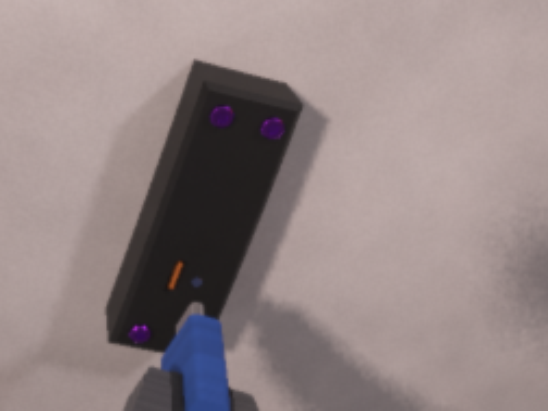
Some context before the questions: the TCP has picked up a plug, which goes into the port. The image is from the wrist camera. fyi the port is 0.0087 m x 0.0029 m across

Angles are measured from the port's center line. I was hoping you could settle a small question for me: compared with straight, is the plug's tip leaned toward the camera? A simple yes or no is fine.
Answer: Yes
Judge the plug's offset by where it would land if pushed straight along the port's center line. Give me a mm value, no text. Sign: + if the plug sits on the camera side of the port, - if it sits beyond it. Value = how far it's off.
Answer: -2.0
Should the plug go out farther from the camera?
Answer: No
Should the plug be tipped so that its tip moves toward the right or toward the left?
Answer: Its tip should move toward the left.
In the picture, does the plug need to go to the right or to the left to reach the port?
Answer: It needs to go to the left.
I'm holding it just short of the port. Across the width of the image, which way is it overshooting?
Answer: To the right.
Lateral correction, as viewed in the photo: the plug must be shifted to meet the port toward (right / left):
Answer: Left
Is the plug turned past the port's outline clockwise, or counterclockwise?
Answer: clockwise
